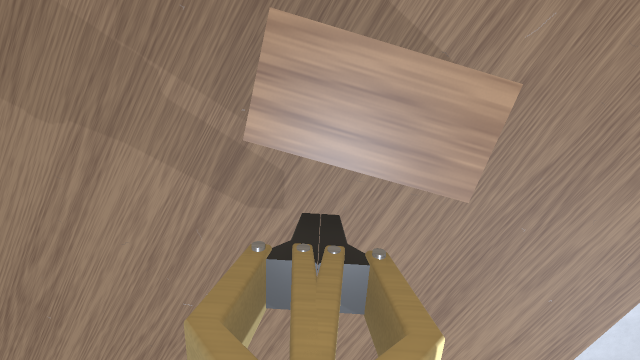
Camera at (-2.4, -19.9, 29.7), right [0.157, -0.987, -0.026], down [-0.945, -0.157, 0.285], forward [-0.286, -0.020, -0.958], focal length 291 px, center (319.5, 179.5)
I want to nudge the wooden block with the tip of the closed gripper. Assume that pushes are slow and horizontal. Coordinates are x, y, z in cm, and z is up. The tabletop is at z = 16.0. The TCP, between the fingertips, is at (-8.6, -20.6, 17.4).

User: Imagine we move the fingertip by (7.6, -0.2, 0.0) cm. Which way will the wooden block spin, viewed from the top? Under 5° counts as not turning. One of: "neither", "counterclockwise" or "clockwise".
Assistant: clockwise

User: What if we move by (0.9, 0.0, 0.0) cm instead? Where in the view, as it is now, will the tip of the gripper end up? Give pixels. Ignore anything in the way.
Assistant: (322, 214)
